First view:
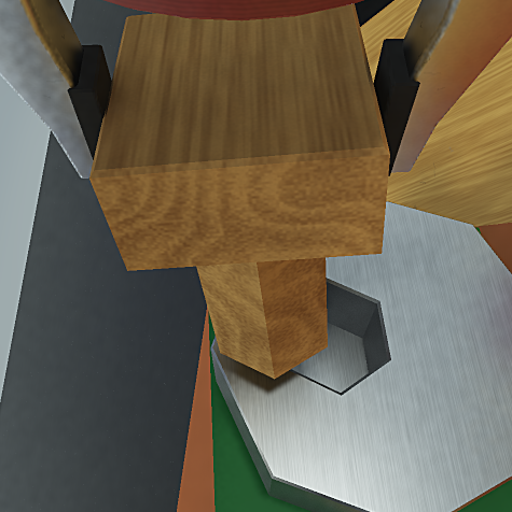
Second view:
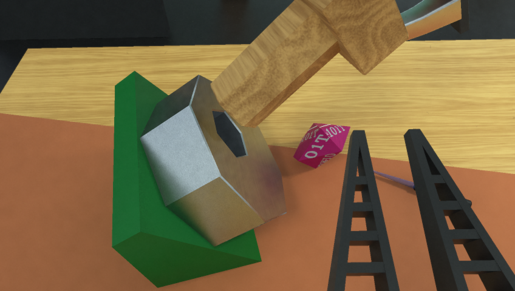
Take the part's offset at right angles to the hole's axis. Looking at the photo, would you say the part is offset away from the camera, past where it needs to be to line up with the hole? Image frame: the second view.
No
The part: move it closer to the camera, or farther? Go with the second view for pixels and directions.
Farther
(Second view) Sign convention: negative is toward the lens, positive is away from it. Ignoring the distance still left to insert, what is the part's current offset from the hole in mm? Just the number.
-16.6
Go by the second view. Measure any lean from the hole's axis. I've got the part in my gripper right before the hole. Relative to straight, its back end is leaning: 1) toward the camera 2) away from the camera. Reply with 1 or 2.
2
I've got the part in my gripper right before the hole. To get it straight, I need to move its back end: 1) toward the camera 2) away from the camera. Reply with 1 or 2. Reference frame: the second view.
1
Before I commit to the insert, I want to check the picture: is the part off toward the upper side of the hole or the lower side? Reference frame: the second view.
It's off toward the upper side in the picture.
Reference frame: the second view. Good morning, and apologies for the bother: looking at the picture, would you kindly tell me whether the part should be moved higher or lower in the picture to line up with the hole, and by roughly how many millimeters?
Lower, by 13.5 mm
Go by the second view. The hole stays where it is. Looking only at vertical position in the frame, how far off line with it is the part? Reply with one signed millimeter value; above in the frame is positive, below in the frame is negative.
+13.5 mm
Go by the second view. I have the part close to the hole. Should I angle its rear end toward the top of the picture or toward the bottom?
Bottom
